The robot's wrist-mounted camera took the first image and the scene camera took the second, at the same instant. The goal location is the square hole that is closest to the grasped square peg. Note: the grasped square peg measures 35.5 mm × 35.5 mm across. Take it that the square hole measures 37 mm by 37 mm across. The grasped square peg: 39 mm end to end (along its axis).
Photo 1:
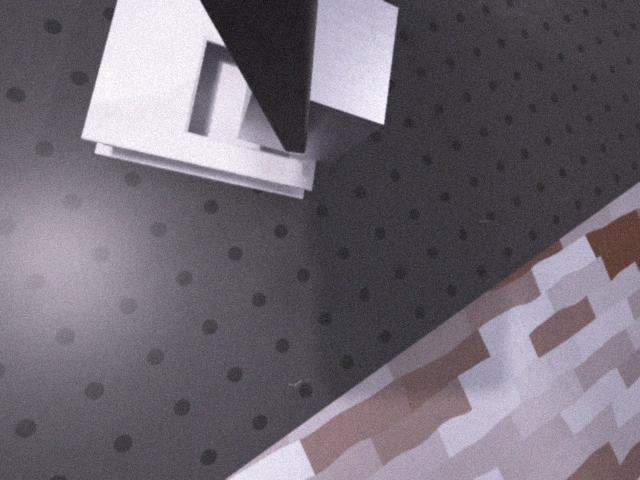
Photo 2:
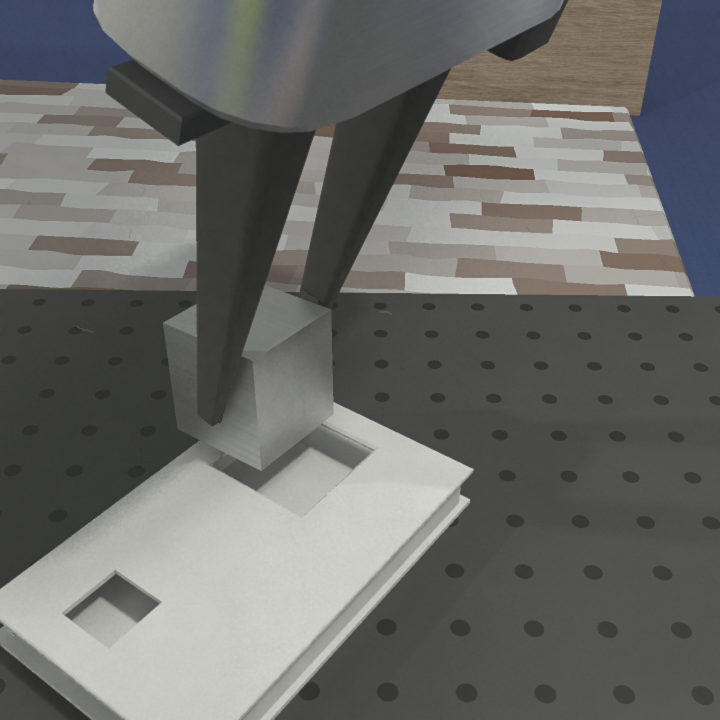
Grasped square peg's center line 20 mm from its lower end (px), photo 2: (252, 369)
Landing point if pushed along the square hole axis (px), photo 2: (257, 433)
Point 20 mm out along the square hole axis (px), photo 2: (290, 406)
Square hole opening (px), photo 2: (293, 455)

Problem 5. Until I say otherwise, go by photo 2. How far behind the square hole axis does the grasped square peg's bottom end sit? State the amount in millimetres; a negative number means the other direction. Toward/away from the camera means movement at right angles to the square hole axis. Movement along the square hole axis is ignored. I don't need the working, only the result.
11.8

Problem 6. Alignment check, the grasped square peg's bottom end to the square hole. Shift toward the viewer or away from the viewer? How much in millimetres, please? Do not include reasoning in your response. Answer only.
11.8 mm toward
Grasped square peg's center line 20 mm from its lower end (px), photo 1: (310, 79)
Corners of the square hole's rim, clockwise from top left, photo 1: (206, 38), (303, 70), (289, 156), (187, 131)
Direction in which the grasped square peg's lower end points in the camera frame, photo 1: [-0.34, 0.07, 0.94]
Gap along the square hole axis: 5.2 mm
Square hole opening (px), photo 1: (249, 98)
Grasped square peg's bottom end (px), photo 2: (256, 421)

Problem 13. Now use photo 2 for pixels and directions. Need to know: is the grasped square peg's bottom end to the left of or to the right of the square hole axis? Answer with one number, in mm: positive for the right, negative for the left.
-11.0

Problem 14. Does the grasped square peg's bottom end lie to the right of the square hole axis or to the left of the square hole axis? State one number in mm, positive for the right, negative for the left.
-11.0
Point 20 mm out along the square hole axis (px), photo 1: (255, 66)
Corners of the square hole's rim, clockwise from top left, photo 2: (209, 463), (286, 404), (374, 447), (301, 514)
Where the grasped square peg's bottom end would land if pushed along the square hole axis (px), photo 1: (290, 113)

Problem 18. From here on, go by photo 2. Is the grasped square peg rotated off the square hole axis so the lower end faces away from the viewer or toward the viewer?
Toward
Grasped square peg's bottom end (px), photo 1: (293, 106)

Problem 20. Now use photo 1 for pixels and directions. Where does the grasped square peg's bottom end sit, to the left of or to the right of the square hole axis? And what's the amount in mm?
16.1 mm right

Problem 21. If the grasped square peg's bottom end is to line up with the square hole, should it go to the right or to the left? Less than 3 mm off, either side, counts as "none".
Left
